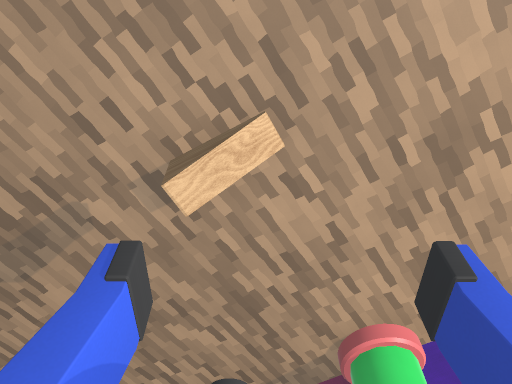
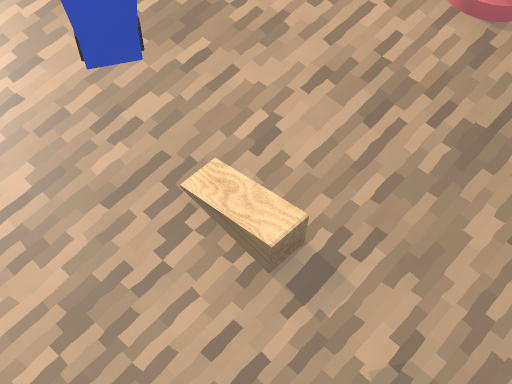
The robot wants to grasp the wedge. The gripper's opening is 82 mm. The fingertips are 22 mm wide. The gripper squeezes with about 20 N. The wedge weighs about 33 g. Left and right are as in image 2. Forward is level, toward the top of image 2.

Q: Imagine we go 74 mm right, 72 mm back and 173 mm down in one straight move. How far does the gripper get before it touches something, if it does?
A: About 193 mm
